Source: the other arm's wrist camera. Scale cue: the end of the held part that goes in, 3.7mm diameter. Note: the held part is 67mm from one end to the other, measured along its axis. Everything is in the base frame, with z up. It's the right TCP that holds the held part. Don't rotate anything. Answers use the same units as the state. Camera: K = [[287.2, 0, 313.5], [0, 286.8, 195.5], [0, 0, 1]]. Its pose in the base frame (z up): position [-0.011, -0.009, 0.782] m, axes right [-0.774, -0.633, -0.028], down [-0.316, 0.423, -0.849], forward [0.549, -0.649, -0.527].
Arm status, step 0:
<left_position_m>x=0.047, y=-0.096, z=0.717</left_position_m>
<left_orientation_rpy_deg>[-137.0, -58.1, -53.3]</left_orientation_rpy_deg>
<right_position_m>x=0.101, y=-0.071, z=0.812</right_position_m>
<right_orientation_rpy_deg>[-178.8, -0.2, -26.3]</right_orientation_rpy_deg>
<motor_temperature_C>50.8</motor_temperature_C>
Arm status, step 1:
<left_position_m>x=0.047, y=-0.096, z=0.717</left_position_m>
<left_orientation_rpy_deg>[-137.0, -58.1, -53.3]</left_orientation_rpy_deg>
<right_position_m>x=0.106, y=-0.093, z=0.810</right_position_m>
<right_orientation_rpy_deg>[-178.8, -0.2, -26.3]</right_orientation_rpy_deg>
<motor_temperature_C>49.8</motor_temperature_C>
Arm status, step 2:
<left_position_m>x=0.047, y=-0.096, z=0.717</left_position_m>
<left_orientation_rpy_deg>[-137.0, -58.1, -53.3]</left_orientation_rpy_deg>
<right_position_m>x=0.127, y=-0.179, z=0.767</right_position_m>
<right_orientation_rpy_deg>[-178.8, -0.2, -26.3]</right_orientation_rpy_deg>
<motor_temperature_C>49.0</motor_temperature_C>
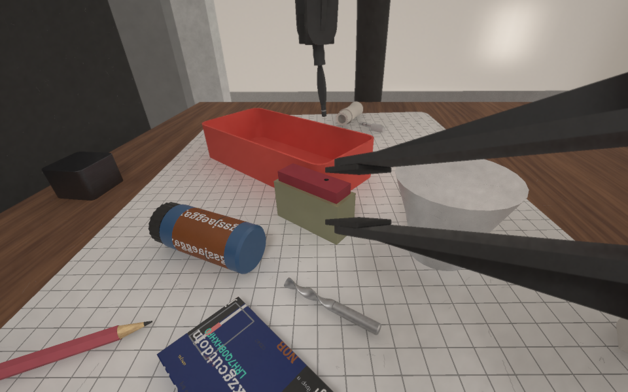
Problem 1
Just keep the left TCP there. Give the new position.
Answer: x=0.047, y=-0.096, z=0.717

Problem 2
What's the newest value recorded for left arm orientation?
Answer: [-137.0, -58.1, -53.3]

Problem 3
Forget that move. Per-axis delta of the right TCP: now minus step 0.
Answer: x=0.026, y=-0.108, z=-0.045
